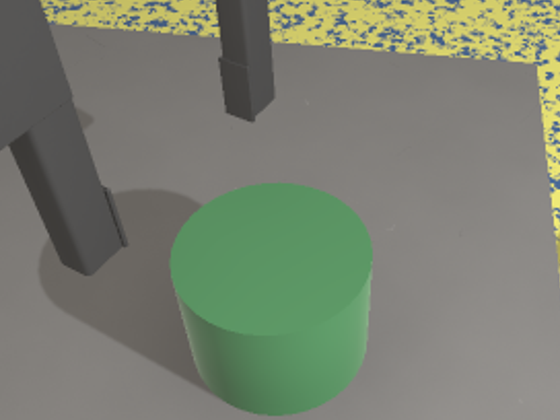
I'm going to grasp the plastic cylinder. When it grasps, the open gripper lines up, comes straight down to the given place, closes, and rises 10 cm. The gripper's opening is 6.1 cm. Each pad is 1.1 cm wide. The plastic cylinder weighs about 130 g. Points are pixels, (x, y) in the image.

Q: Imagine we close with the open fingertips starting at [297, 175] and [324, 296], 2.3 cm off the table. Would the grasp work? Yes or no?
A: No
